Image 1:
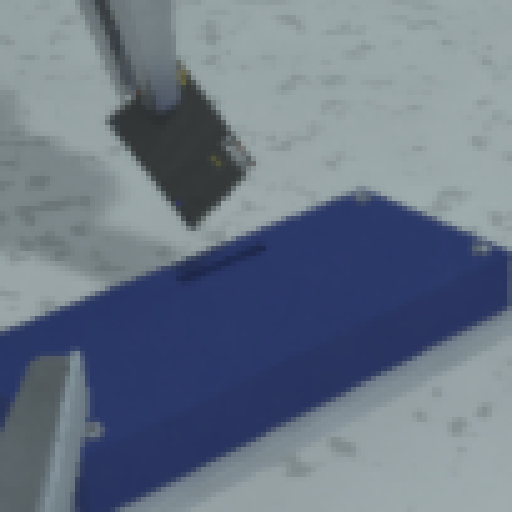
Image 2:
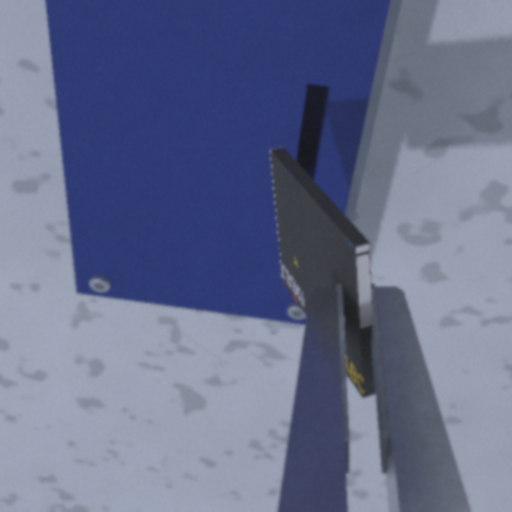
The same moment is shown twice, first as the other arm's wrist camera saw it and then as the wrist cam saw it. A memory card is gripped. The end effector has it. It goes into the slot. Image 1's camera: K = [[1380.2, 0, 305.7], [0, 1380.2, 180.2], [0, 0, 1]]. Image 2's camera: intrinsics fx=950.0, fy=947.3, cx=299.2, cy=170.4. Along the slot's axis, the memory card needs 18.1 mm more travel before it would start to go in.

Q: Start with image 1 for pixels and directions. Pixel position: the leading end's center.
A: [224, 198]
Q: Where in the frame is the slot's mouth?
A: [222, 263]
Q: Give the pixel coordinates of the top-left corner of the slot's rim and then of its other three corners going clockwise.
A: [174, 278], [259, 243], [269, 248], [183, 284]
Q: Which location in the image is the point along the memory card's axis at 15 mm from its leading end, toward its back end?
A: [186, 146]
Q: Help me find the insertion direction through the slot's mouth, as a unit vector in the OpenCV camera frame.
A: [0.03, 0.91, 0.41]
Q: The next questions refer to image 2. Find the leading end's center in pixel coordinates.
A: [282, 216]
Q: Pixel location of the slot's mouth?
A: [309, 141]
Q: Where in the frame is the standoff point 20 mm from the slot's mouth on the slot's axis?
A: [299, 229]
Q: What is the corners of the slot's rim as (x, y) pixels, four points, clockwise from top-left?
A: [307, 83], [330, 86], [312, 193], [291, 190]
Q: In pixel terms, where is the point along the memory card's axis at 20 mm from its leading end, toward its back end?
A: [330, 278]
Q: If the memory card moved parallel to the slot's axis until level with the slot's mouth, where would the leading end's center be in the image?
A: [293, 137]
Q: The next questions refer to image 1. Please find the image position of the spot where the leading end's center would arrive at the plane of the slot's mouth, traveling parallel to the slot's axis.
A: [228, 267]
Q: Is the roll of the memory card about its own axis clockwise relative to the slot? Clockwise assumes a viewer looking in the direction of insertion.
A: no
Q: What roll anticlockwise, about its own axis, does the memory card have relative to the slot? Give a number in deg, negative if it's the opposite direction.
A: 8
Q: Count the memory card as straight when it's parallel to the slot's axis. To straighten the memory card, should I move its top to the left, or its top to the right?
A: Top to the right
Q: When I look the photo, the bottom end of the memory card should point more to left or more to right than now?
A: left
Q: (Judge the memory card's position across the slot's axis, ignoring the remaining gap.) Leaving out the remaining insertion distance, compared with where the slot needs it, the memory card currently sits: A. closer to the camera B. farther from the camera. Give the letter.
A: A
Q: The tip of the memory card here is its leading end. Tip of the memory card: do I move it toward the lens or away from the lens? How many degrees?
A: Away from the lens, 7°
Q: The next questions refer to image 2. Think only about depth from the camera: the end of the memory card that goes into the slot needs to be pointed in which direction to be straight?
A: Toward the camera
